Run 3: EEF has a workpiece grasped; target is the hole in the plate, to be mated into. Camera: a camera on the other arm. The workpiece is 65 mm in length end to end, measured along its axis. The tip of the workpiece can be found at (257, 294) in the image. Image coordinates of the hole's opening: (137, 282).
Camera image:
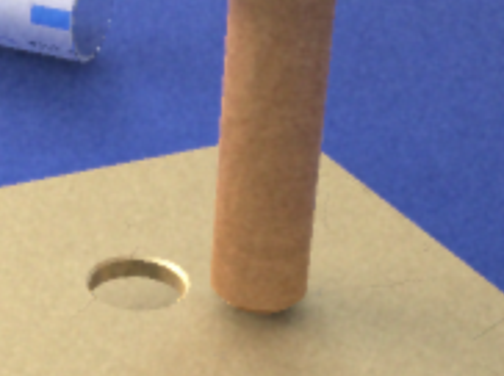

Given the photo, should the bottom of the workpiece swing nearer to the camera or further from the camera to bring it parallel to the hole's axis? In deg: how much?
0°
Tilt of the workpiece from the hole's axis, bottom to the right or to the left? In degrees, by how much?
0°
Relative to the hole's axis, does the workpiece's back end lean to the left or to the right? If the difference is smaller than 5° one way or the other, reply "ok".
ok
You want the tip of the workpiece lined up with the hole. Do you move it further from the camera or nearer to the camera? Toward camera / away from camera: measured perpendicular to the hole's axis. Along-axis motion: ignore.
further
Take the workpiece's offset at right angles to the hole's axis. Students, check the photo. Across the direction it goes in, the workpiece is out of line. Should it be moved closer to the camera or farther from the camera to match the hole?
Farther
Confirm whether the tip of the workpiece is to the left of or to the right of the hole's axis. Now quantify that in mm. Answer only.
15.2 mm right
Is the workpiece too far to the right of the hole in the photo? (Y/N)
Y
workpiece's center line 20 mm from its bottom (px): (269, 154)
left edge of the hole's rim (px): (89, 278)
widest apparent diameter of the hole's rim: 96 px
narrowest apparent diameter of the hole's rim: 51 px
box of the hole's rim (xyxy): [89, 256, 185, 308]
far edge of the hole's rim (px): (140, 257)
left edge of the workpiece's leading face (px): (222, 291)
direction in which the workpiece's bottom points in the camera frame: [0.00, 0.90, 0.43]
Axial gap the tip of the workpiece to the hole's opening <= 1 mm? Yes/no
yes
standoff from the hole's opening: 0.2 mm
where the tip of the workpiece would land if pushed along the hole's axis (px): (257, 295)
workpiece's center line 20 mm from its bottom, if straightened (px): (268, 154)
